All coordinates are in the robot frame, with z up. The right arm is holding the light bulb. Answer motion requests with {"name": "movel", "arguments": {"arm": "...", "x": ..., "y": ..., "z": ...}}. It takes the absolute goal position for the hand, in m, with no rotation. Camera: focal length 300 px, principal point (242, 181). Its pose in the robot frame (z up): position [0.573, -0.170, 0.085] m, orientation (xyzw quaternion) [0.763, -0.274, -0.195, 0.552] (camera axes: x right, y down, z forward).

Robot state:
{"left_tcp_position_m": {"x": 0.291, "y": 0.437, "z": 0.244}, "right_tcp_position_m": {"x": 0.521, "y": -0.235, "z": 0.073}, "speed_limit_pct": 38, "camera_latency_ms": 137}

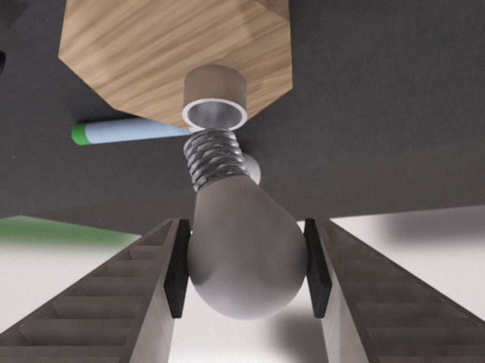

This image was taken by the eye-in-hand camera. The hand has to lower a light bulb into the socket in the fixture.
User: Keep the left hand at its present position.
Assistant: {"name": "movel", "arguments": {"arm": "left", "x": 0.291, "y": 0.437, "z": 0.244}}
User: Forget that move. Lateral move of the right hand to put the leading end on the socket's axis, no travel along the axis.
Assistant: {"name": "movel", "arguments": {"arm": "right", "x": 0.520, "y": -0.238, "z": 0.073}}
